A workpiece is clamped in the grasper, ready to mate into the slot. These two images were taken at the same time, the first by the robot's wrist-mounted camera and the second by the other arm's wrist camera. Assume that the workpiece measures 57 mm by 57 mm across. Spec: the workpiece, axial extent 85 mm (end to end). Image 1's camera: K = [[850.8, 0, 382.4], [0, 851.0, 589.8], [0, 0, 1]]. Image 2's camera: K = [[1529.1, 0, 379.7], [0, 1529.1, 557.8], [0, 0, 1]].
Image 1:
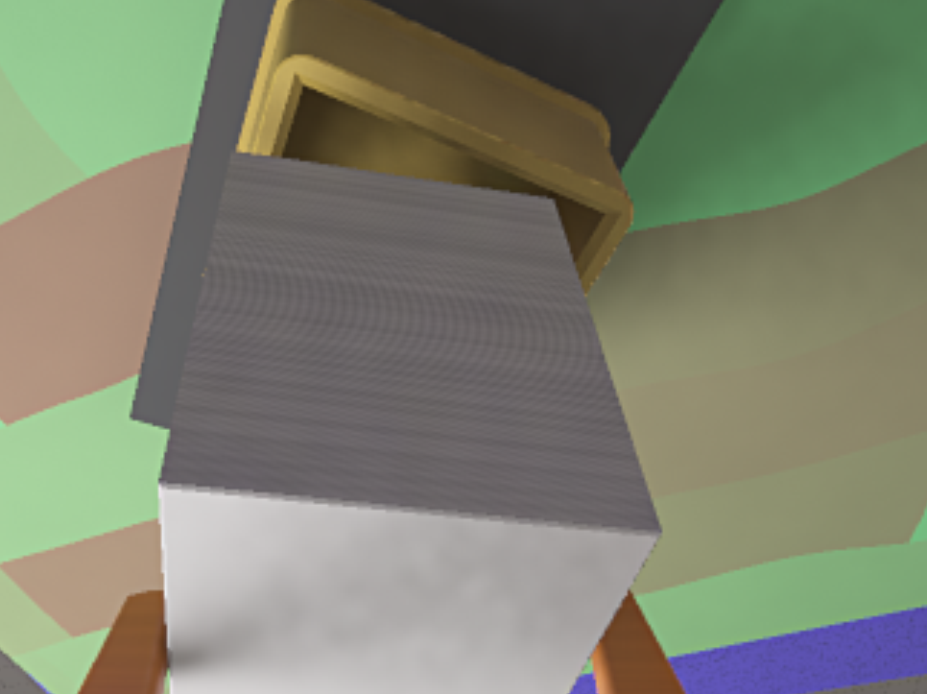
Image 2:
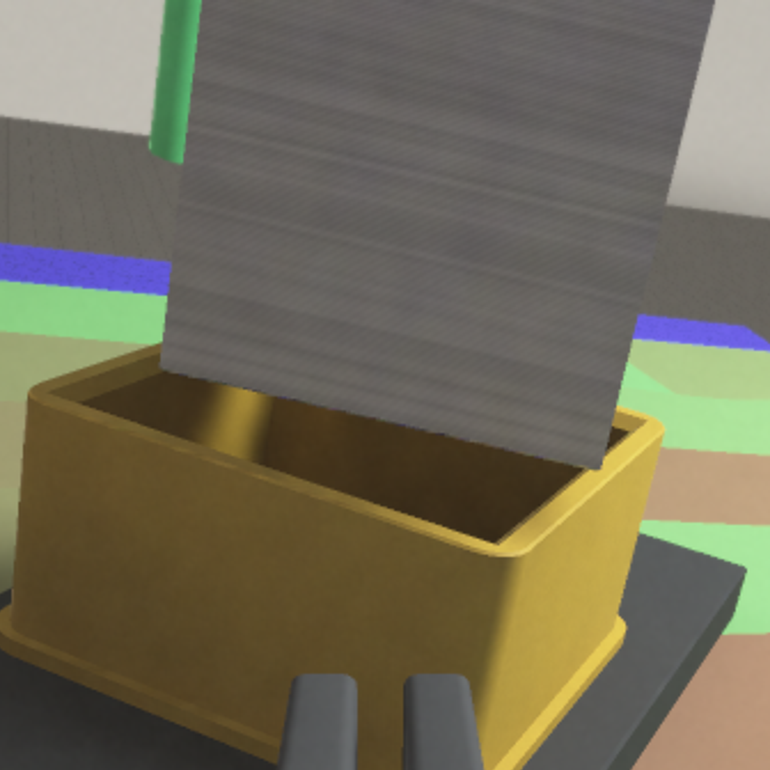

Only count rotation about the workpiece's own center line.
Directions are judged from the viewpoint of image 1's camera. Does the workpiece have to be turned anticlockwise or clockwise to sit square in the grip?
Anticlockwise
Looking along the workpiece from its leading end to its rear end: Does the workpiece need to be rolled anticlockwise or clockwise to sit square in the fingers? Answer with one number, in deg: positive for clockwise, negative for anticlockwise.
9
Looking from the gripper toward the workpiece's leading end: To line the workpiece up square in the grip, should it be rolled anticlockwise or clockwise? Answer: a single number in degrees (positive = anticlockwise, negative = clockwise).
9
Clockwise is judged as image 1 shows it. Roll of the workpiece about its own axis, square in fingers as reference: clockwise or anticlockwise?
Clockwise
